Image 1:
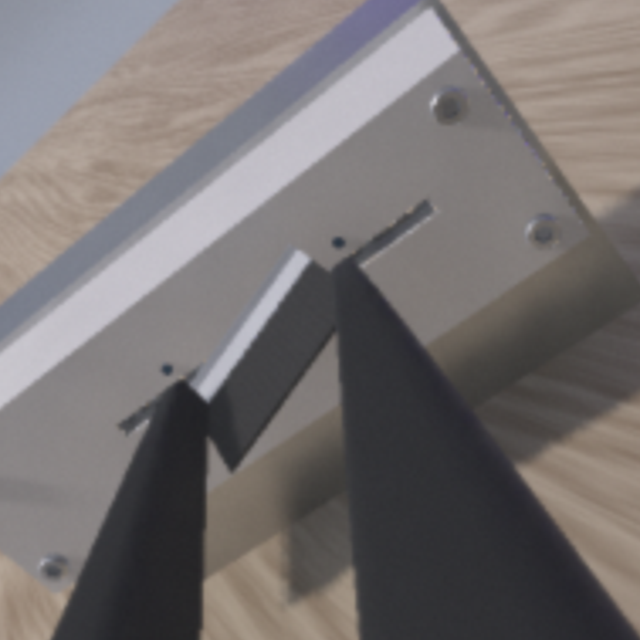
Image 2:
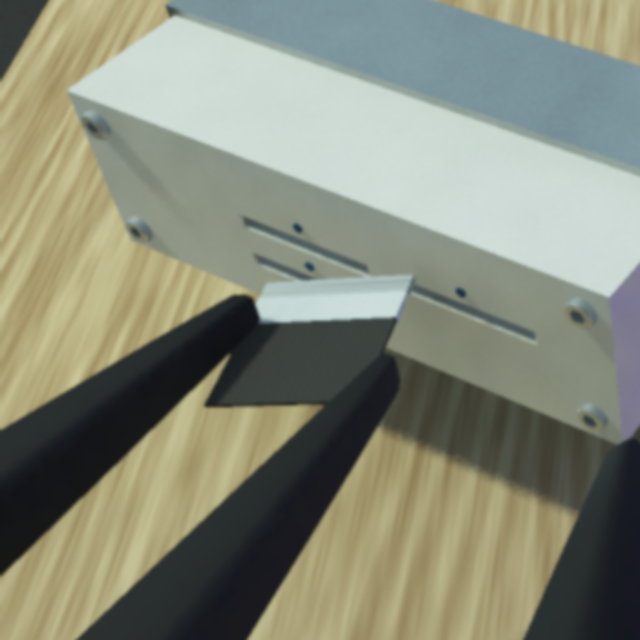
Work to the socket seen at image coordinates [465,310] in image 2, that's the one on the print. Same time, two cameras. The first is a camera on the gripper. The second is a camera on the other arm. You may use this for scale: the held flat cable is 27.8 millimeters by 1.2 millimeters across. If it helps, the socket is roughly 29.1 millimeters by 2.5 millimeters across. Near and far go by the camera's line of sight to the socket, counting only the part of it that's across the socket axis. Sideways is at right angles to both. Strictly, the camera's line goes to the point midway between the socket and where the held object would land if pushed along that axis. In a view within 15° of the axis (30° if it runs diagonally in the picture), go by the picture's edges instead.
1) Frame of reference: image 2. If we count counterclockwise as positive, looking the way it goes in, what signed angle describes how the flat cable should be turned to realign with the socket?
-12°
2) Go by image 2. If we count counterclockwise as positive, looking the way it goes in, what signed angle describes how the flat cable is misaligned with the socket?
12°
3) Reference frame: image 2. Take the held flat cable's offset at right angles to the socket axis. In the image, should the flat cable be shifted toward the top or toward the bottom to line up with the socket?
Toward the bottom
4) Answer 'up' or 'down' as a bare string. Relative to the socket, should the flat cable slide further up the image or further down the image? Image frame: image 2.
down
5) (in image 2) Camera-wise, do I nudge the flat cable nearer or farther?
nearer
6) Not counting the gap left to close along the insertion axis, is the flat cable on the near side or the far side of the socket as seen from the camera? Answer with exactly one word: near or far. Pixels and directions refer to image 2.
far
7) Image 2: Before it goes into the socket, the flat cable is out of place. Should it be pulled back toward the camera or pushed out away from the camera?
Pulled back
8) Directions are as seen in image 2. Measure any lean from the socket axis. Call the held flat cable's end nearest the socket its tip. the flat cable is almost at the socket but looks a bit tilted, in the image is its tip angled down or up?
its tip is angled up.
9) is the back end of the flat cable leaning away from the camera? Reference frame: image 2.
no
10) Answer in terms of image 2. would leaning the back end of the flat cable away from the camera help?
yes
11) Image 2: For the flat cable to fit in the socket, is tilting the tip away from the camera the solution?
No
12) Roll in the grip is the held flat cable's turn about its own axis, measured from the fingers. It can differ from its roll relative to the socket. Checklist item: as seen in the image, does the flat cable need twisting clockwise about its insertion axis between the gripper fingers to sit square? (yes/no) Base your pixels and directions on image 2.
Yes
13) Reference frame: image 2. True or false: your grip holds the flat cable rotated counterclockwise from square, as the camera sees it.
True
